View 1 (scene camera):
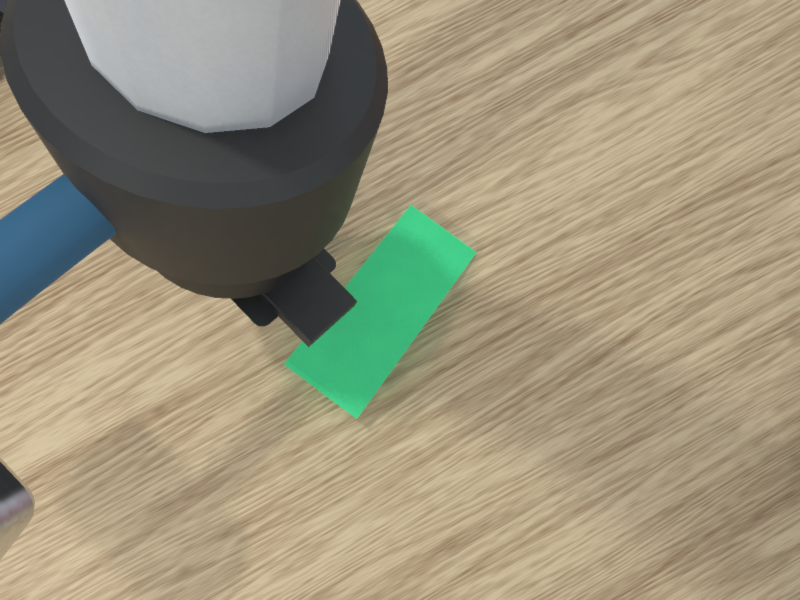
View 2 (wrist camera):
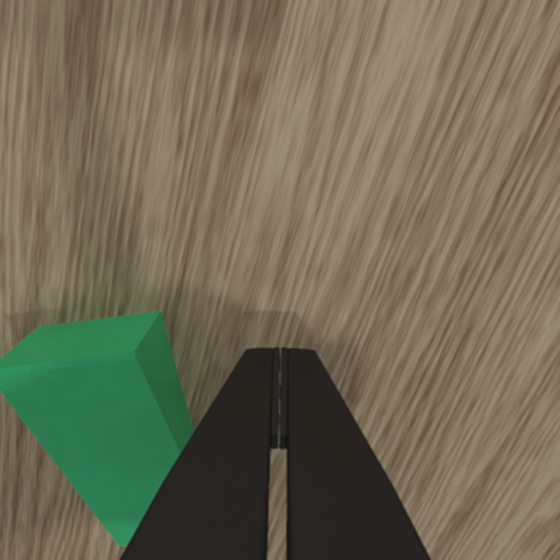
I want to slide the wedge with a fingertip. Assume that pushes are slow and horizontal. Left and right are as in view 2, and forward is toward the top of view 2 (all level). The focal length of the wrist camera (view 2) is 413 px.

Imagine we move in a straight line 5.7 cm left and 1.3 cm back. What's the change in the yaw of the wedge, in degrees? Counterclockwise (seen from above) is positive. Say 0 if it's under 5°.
33

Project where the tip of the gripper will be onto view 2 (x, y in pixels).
(82, 392)

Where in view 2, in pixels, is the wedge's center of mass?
(120, 427)

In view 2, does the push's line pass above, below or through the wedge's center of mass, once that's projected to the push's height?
Above it

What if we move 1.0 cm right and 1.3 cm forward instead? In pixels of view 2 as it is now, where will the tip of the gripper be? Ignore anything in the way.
(318, 312)

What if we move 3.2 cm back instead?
(280, 447)
